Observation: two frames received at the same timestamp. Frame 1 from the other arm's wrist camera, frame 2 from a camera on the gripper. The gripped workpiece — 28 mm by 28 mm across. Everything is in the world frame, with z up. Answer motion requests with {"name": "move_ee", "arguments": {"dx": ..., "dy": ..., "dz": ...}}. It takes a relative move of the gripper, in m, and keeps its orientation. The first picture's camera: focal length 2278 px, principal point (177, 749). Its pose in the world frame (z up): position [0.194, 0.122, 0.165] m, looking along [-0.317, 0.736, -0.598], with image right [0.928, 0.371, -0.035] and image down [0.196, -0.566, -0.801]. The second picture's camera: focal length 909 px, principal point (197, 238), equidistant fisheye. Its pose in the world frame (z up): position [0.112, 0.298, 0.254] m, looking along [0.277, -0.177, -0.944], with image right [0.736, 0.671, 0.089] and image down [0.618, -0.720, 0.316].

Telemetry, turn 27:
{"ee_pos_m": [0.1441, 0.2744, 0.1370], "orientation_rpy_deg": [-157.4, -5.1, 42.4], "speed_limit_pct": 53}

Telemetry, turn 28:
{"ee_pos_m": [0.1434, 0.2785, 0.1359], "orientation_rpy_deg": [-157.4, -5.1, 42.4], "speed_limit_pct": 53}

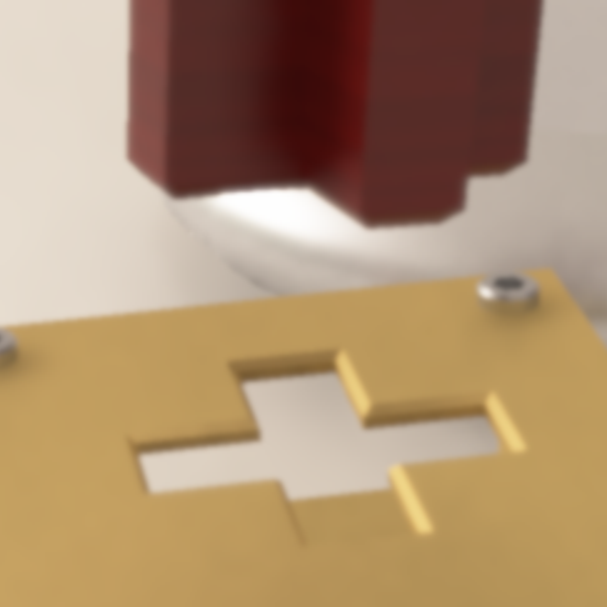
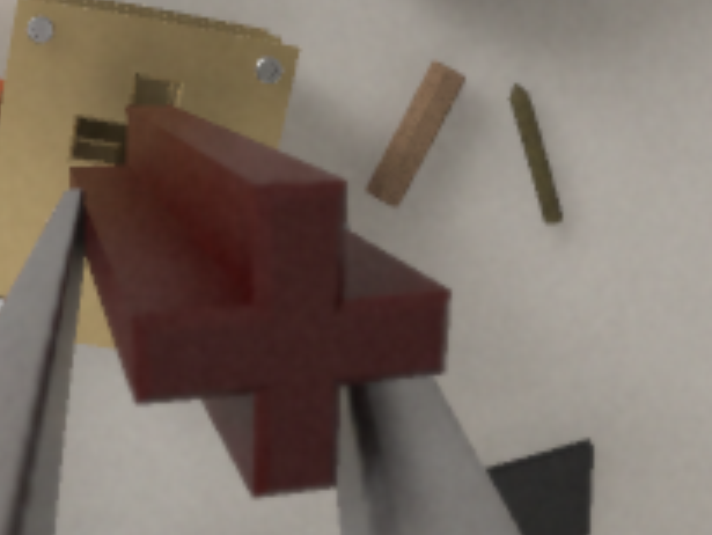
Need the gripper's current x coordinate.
0.1434 m
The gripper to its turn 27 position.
{"name": "move_ee", "arguments": {"dx": 0.0007, "dy": -0.0041, "dz": 0.0011}}
